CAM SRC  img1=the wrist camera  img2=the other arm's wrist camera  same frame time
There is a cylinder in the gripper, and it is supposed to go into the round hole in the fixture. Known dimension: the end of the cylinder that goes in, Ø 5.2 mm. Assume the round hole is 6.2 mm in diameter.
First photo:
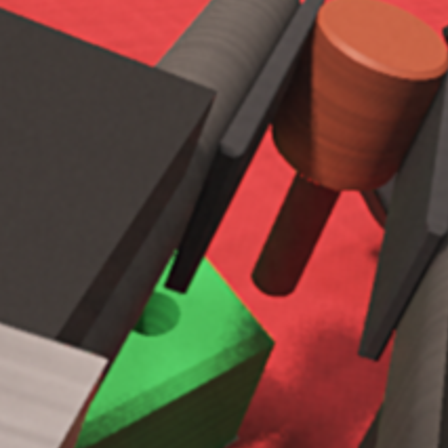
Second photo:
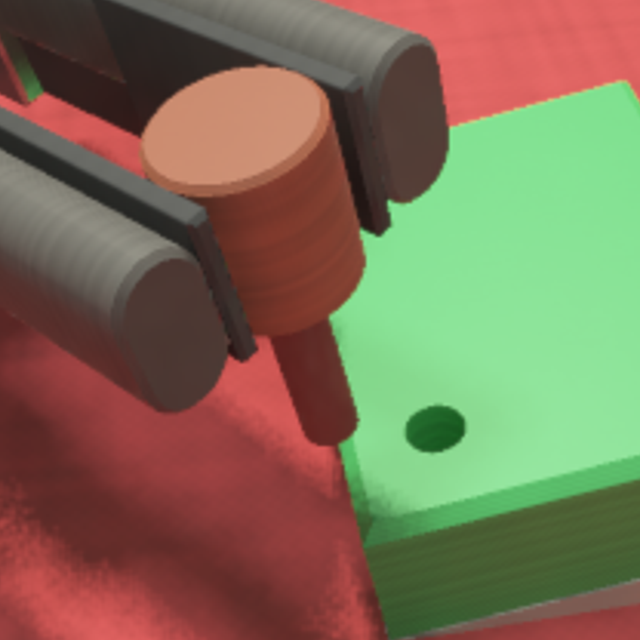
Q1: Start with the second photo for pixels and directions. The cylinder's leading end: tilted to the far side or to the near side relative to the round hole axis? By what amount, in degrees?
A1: far side, 2 deg

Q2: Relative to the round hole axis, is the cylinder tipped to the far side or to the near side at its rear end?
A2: near side

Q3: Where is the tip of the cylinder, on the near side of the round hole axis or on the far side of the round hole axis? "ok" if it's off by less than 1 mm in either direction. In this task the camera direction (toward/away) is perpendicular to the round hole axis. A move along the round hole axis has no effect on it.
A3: near side

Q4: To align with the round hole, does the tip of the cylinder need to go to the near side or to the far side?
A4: far side

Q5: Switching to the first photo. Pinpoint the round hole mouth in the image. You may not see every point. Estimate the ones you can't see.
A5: (151, 313)

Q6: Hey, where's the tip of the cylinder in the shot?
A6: (274, 278)

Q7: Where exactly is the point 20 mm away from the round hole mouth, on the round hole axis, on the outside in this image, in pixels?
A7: (199, 177)

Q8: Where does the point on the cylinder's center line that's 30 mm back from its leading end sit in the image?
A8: (377, 55)

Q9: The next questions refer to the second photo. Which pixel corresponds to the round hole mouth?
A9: (435, 428)

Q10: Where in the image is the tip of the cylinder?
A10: (330, 423)

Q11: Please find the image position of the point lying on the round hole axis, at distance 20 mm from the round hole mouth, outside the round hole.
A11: (405, 280)

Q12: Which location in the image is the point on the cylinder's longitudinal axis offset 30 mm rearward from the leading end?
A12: (241, 155)

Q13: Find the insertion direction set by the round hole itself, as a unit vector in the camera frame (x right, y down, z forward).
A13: [0.20, 0.61, 0.76]

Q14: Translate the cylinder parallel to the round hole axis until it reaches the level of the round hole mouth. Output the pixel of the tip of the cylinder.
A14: (353, 498)

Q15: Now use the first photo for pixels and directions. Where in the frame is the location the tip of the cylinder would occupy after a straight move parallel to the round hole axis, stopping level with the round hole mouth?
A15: (244, 350)
